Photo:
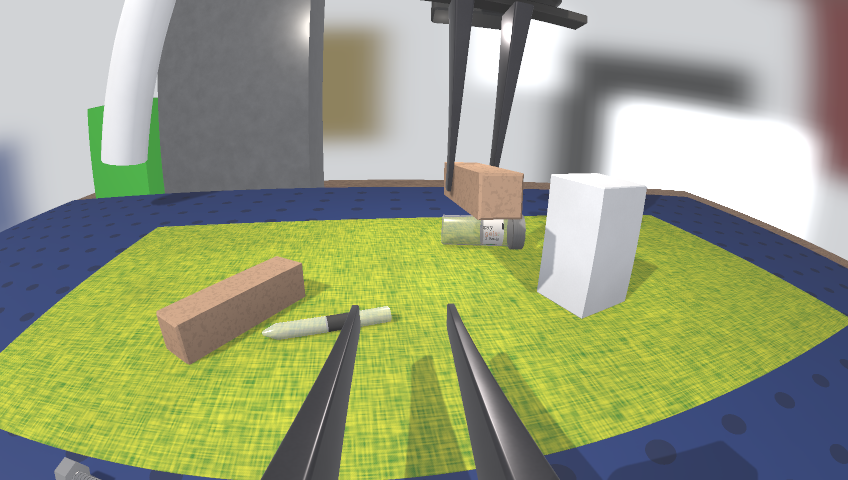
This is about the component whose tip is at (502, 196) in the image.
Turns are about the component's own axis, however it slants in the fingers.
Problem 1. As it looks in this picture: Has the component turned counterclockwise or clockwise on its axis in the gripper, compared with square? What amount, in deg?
Counterclockwise, 6 degrees
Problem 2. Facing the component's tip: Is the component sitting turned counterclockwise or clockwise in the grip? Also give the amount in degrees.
Counterclockwise, 6 degrees
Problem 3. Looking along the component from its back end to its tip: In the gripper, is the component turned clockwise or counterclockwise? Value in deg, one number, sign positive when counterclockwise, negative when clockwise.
-6
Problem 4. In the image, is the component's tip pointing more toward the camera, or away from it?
Toward
